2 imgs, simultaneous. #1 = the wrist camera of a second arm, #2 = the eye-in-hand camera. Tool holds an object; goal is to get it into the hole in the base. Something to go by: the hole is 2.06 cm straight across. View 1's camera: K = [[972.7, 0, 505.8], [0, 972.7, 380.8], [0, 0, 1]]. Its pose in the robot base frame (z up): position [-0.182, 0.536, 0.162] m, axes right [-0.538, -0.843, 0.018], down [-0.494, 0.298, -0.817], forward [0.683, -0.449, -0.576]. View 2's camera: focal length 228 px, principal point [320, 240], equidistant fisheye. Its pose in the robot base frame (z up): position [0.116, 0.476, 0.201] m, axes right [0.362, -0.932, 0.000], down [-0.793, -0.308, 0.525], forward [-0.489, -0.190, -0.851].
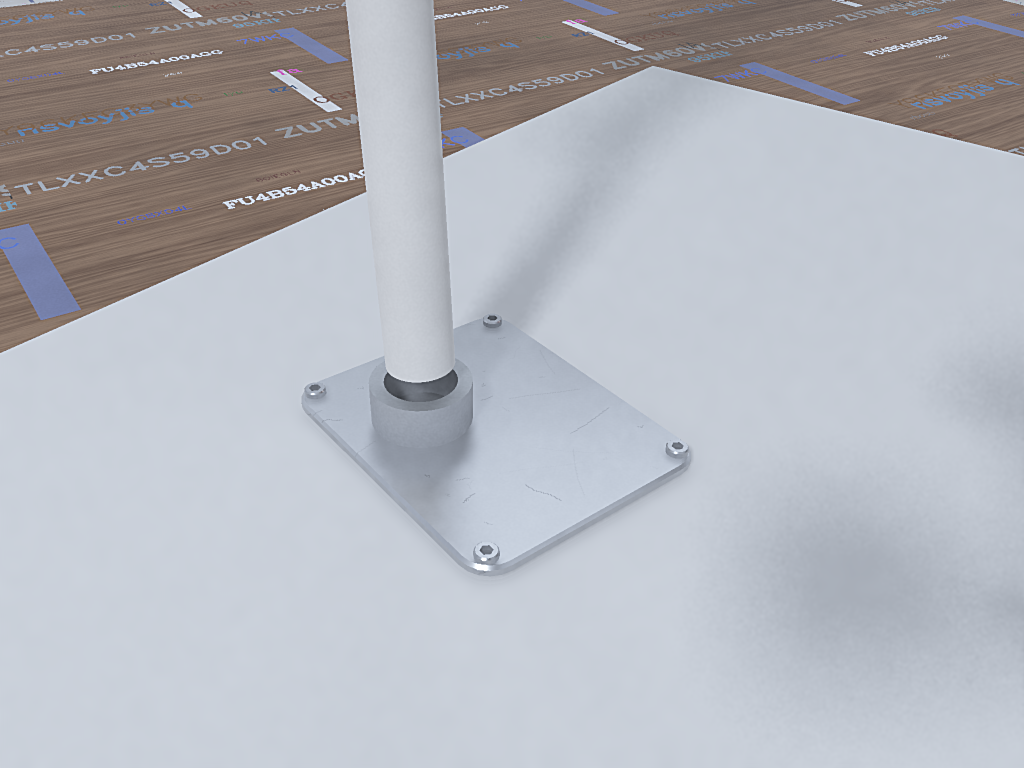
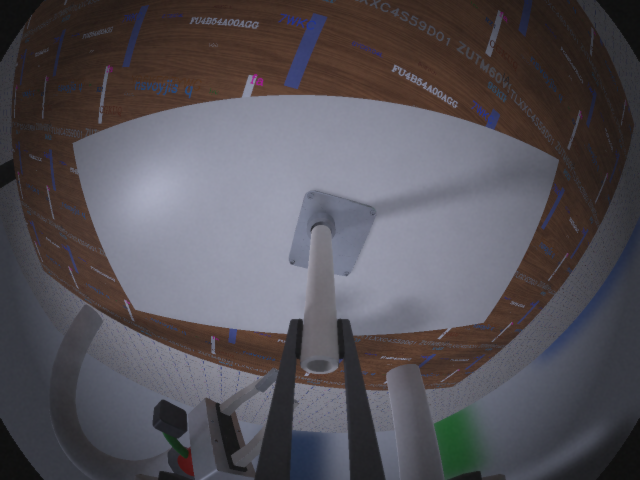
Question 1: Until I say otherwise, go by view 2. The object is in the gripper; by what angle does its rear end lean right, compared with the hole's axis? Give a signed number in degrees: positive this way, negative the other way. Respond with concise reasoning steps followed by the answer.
Tip at [321, 233]
50 mm back along its center line: [320, 264]
If it were straight, that would be at [321, 266]
The difference has a component of 0.6 px left
At about 1.3 px/mm, that's 0.6 / 1.3 = 0.5 mm
Its rear end leans asin(0.5 / 50) = 1° that way, so its tip points right
Answer: -1
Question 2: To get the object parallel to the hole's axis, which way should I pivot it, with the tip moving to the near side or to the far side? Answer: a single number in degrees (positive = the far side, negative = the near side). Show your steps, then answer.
If it were straight, the object would be seen about 30° from end-on
It's seen about 28° from end-on
Its rear end leans 30 - 28 = 2° to the near side, so its tip points to the far side
Answer: -2
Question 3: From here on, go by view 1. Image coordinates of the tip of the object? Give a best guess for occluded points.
[420, 362]
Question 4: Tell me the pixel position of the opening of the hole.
[420, 380]
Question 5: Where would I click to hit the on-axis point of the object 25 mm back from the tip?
[413, 281]
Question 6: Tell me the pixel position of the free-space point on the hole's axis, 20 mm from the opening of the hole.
[418, 318]
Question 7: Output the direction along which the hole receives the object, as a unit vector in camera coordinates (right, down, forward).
[-0.02, 0.82, 0.58]
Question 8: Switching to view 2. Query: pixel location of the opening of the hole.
[321, 230]
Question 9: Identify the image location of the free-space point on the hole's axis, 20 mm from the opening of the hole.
[321, 241]
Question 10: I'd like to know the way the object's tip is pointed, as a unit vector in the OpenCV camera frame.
[0.01, -0.49, 0.87]
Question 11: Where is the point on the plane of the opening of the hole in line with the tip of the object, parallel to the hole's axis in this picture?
[321, 230]
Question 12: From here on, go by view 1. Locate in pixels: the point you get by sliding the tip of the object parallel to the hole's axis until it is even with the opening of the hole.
[421, 380]
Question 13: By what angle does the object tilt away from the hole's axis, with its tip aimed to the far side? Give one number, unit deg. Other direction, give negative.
-1
